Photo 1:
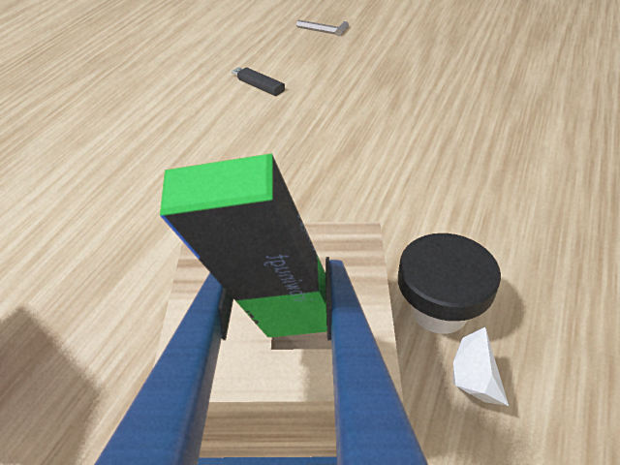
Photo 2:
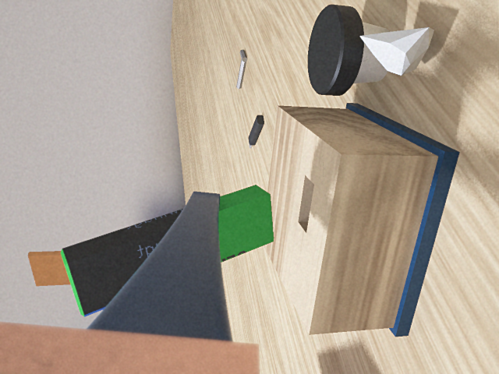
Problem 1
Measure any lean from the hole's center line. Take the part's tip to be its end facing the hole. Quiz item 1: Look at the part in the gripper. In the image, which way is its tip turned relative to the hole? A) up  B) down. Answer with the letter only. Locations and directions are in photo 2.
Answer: A

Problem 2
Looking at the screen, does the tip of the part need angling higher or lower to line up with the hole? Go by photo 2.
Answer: Lower

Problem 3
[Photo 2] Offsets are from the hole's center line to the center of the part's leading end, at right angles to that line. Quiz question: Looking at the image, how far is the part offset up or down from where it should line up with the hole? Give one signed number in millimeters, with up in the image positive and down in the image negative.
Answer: -3 mm

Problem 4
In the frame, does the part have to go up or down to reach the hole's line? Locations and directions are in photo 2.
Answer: It has to go up in the frame.

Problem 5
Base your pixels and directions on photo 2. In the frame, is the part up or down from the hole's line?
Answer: It's down from the line in the frame.

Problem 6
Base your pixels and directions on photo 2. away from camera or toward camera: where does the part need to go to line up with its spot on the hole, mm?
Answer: away from camera, 6 mm

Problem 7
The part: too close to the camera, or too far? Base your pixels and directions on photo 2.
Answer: Too close

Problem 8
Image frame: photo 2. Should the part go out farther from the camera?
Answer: Yes

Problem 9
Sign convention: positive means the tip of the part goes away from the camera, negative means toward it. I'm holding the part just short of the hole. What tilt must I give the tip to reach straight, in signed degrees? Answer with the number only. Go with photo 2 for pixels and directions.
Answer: -10.6

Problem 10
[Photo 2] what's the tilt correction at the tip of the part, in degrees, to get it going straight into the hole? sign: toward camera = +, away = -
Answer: +10.6°
